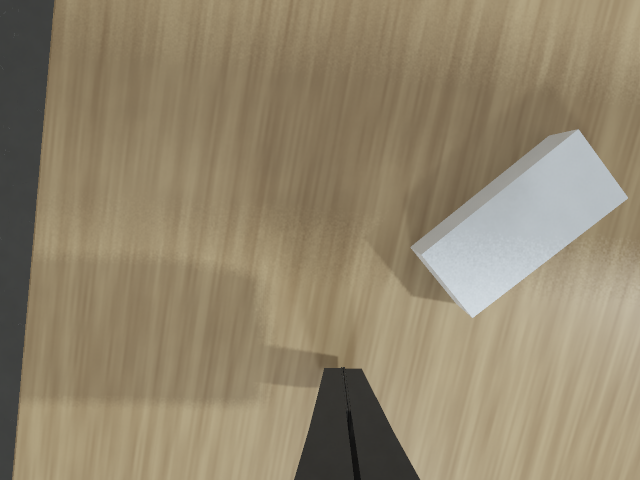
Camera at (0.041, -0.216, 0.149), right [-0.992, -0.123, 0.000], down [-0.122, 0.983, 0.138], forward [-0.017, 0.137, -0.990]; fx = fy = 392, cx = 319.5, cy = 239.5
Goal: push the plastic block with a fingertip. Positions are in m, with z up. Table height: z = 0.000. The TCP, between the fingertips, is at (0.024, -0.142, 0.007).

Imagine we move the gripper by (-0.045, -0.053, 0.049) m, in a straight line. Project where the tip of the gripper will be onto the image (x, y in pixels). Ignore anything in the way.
(565, 301)

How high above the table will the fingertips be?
0.056 m

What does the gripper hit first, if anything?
Nothing
